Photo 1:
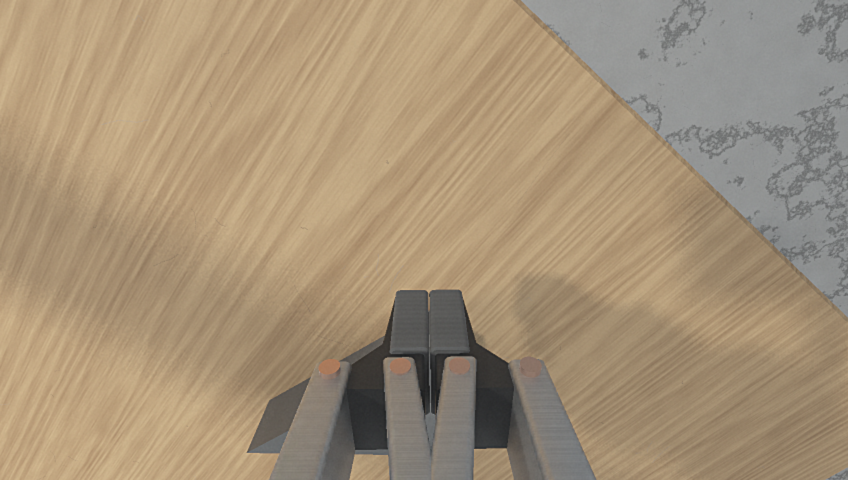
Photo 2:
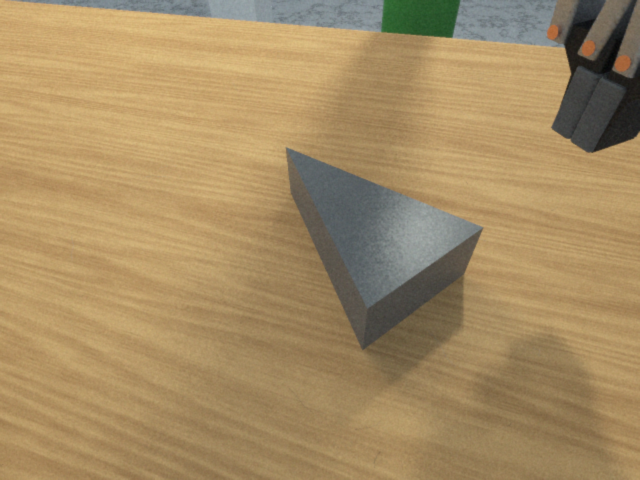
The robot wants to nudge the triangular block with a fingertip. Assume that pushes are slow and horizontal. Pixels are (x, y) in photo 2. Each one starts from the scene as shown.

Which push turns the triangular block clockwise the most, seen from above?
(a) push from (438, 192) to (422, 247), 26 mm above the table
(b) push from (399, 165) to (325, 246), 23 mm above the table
(a)
